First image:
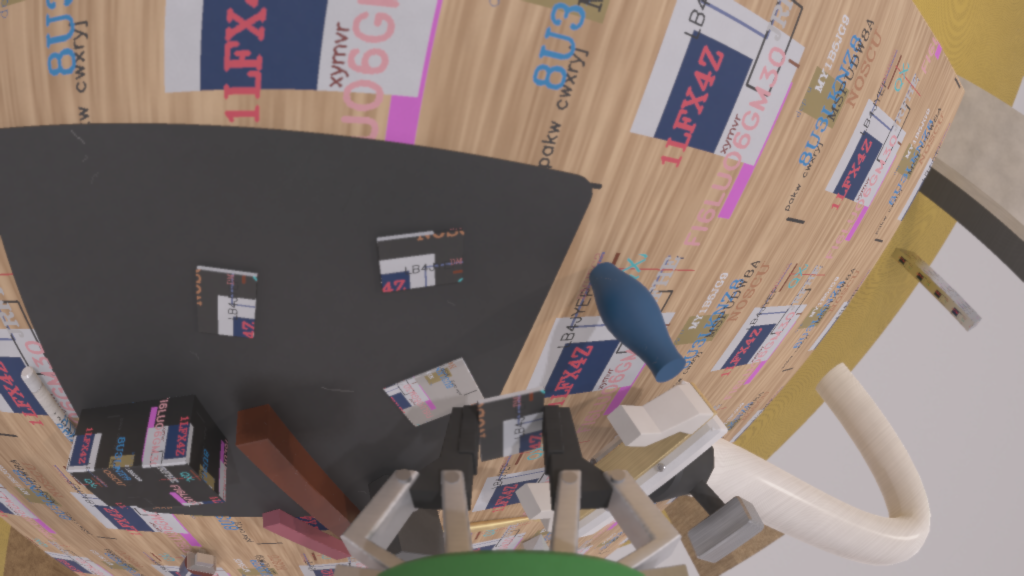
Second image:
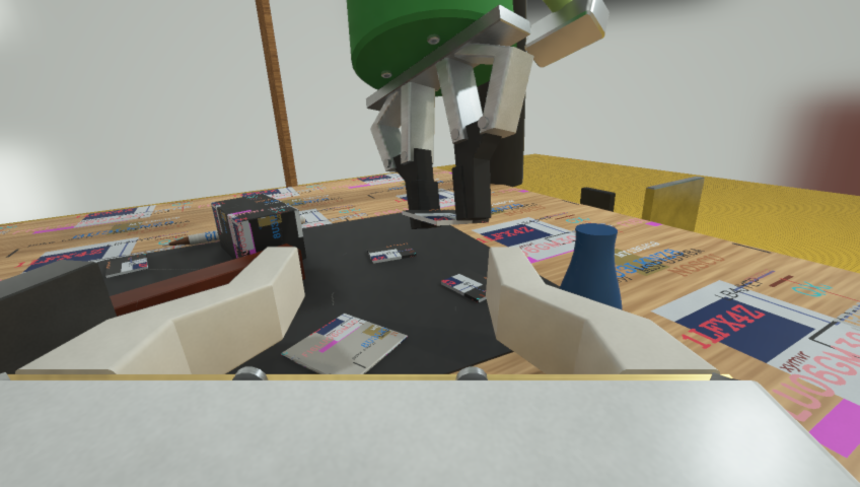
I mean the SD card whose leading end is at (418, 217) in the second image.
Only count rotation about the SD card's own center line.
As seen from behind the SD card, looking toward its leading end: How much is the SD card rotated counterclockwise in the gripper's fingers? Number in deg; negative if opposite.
18
